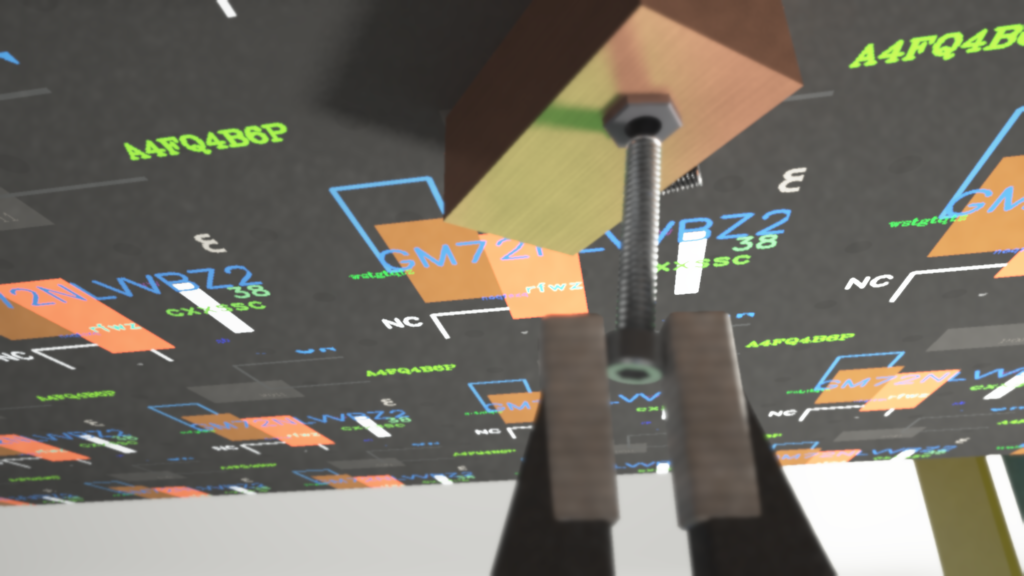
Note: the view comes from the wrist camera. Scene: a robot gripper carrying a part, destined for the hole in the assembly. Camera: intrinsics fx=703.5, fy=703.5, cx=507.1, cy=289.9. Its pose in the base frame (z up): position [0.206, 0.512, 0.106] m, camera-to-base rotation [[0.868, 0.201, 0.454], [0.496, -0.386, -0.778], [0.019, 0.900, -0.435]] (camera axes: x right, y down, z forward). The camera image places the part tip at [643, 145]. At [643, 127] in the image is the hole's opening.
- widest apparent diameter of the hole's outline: 38 px
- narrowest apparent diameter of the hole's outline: 23 px

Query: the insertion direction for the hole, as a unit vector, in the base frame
[0.00, 0.00, -1.00]

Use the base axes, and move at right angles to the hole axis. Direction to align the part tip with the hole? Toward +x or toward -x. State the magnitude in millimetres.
1.3 mm -x

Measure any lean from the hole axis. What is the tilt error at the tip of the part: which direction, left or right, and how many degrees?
Right, 8°
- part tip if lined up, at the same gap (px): [644, 137]
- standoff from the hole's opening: 2.0 mm

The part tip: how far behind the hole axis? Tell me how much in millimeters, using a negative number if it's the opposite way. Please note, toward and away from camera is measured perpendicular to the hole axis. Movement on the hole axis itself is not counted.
2.2
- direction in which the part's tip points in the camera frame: [0.12, -0.89, 0.44]
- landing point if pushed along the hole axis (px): [642, 135]

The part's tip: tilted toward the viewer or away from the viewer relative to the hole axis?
away

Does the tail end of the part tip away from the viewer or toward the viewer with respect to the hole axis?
toward
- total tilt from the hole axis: 8°
